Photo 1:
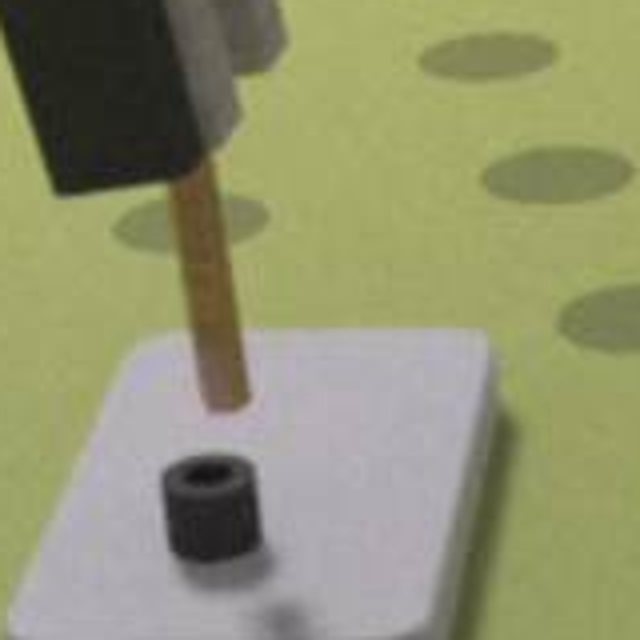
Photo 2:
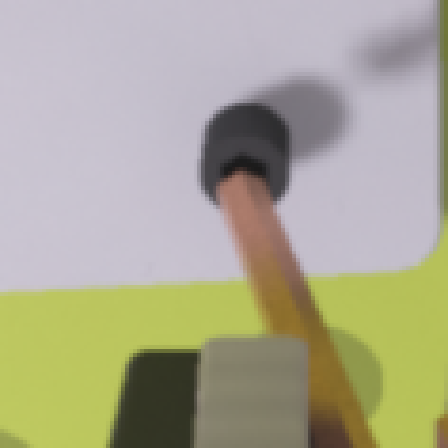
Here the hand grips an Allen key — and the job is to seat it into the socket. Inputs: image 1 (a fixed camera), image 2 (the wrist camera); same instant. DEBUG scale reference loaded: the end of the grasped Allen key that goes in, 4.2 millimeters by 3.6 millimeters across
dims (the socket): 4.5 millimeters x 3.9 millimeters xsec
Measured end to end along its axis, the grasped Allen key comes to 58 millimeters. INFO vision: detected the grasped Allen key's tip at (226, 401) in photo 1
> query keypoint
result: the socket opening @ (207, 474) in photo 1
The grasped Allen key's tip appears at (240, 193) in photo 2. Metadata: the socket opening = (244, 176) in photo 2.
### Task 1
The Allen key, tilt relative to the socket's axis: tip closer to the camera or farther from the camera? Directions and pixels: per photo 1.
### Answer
Farther
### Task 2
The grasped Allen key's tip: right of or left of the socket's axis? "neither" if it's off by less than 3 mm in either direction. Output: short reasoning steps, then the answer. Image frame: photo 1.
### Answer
Tip at (226, 401), socket at (207, 474)
Gap along the axis ≈ 6.5 mm
Pushed straight in, it lands at (235, 475)
Its miss has a component of 27.3 px right
Scale that way ≈ 12.57 px/mm
Offset = 27.3 / 12.57 = 2.2 mm
So: neither
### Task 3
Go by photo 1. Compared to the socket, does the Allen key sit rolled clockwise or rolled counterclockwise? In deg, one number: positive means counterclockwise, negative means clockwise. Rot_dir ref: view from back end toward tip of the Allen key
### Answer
-4
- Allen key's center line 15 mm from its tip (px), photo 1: (201, 248)
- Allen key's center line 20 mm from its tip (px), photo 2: (297, 333)
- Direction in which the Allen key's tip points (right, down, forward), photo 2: [-0.23, -0.58, 0.78]
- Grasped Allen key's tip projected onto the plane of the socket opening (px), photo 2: (244, 152)
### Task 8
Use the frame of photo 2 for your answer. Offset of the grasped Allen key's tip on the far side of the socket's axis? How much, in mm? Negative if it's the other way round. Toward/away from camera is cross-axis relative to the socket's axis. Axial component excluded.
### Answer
-2.3
